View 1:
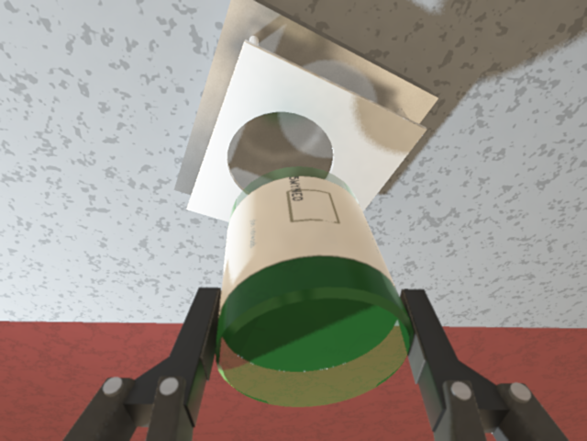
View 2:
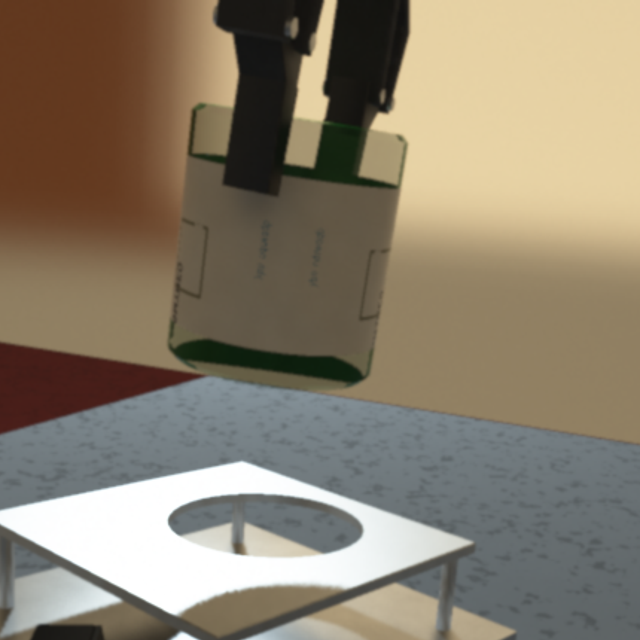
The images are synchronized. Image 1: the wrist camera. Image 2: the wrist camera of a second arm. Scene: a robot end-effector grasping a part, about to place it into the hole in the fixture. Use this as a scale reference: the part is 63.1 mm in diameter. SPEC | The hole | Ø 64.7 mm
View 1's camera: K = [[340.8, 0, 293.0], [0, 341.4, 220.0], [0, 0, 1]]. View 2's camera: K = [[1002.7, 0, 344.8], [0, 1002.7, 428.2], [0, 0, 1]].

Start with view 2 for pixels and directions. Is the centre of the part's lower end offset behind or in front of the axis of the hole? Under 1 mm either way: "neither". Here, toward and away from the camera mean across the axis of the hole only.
In front

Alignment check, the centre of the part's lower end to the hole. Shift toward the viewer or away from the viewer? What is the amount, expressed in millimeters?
Away, 6 mm

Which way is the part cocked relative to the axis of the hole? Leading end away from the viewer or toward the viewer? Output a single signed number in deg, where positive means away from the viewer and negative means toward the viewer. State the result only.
+4

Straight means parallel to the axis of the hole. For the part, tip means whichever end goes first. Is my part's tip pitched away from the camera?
Yes.

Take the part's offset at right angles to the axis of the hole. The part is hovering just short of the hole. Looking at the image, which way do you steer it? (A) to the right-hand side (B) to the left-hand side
A

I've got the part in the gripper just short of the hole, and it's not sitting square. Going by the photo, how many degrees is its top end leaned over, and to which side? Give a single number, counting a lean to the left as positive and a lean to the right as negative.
-4°

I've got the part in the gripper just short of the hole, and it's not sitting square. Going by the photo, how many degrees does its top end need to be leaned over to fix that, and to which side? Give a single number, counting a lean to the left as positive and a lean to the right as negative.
4°
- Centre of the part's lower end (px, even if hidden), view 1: [295, 222]
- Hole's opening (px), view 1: [280, 162]
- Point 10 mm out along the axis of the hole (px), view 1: [281, 172]
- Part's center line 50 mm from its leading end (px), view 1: [307, 303]
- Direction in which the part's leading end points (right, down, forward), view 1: [-0.09, -0.59, 0.80]
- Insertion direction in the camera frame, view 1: [-0.05, -0.66, 0.75]
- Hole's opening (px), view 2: [266, 522]
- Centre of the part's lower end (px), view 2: [269, 362]
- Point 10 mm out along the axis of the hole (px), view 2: [267, 493]
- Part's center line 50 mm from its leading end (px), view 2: [291, 199]
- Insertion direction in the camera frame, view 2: [-0.08, 0.97, 0.23]
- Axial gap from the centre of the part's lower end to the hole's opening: 54 mm
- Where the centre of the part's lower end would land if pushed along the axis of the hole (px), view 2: [259, 527]
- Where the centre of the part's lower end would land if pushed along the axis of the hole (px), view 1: [290, 162]
